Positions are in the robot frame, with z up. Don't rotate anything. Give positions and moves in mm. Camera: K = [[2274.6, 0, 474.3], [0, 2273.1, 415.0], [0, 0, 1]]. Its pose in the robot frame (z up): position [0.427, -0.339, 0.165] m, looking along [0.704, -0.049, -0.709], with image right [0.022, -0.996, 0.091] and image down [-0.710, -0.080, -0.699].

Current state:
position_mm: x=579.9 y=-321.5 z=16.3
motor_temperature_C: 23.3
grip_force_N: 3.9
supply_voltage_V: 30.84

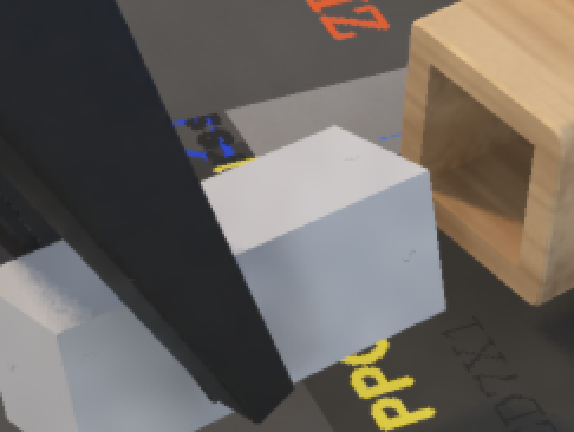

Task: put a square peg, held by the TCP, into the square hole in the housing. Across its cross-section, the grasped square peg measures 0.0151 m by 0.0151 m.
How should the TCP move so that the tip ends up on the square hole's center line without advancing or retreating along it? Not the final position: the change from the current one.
x=-0.1 y=-0.1 z=1.5
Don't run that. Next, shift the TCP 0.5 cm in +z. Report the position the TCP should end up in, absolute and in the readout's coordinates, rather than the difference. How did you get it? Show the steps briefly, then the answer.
Now at x=579.9 y=-321.5 z=16.3
Move by x=0.0 y=0.0 z=5.0
x: 579.9 + 0.0 = 579.9
y: -321.5 + 0.0 = -321.5
z: 16.3 + 5.0 = 21.3
Answer: x=579.9 y=-321.5 z=21.3
